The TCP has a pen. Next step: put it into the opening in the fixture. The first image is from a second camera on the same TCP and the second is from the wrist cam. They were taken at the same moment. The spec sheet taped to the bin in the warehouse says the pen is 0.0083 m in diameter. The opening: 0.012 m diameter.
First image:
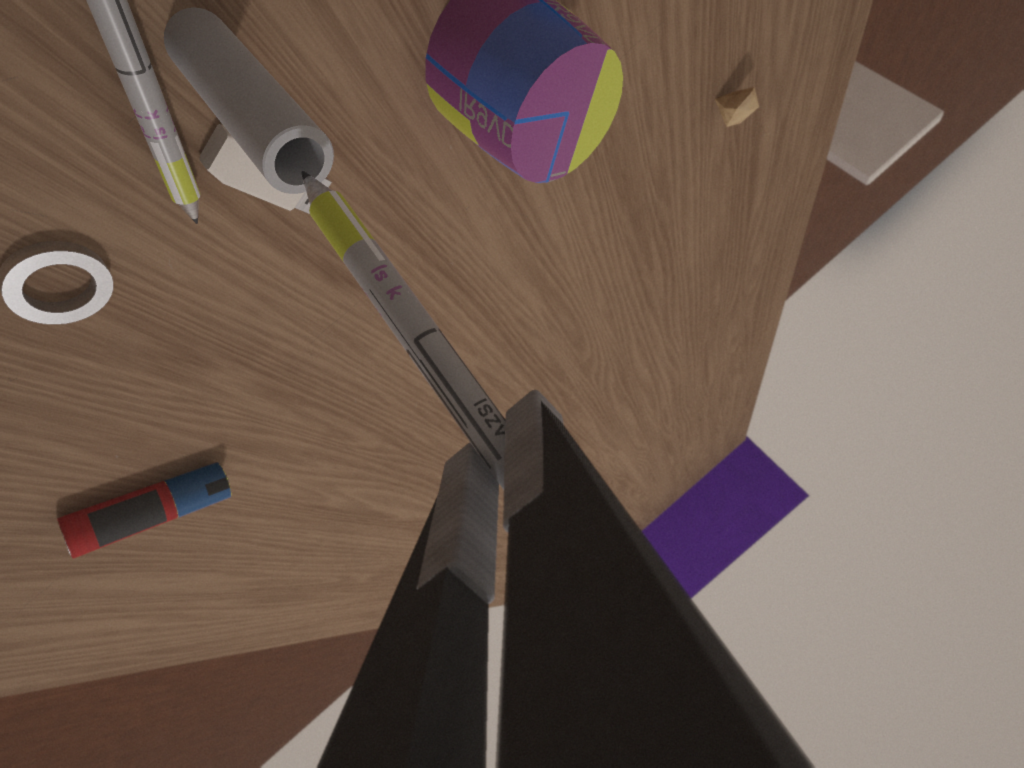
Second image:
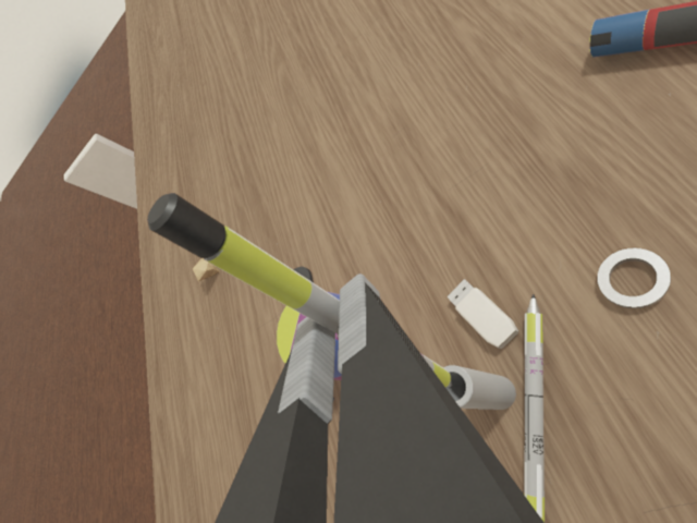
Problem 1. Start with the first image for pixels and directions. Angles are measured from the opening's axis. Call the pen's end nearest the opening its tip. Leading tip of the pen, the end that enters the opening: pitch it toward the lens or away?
Away
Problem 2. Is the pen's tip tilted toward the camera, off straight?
Yes.
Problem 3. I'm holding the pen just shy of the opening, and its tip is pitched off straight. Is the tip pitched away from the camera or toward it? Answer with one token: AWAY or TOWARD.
TOWARD
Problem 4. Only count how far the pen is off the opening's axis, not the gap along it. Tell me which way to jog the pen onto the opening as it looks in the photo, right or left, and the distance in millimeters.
Right, 1.0 millimeters
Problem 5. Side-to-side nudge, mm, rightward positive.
1.0 mm
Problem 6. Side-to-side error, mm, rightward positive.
-1.0 mm
